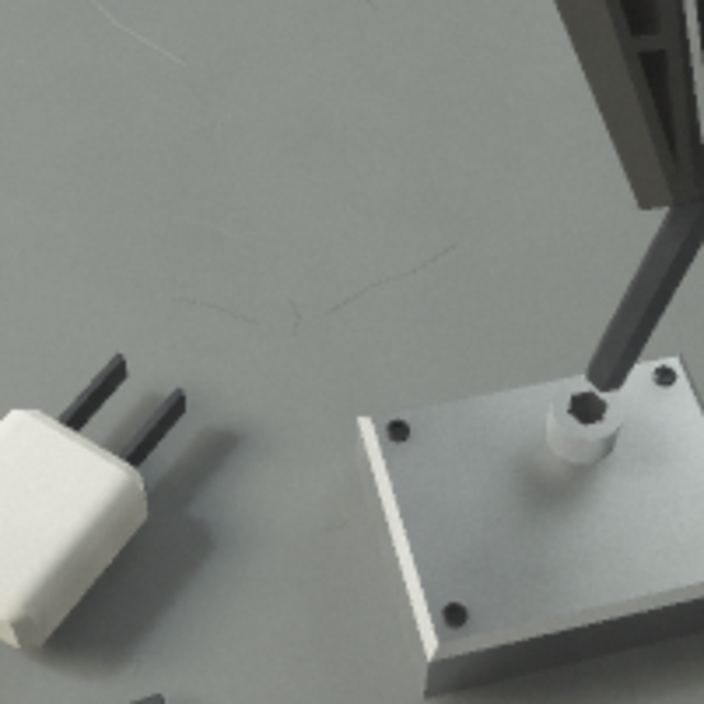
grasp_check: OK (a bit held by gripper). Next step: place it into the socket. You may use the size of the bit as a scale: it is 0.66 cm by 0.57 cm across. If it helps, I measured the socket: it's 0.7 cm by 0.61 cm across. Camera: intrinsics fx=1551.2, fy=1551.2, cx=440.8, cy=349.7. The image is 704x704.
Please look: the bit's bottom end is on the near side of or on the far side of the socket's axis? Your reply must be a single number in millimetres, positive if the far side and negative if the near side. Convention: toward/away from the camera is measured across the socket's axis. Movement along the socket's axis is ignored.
-1.7
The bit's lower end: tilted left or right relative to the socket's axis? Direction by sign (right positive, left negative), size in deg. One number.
-8
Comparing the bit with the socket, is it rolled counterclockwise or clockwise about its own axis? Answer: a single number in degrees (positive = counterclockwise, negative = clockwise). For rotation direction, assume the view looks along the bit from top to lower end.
0
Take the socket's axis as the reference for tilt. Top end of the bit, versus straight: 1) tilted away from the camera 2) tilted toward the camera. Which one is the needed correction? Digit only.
2
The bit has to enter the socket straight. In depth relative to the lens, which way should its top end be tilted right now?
Toward the lens
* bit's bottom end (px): (603, 377)
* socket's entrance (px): (587, 407)
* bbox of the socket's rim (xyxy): [568, 391, 607, 424]
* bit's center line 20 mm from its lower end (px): (644, 302)
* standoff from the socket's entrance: 12.0 mm
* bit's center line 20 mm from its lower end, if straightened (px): (624, 301)
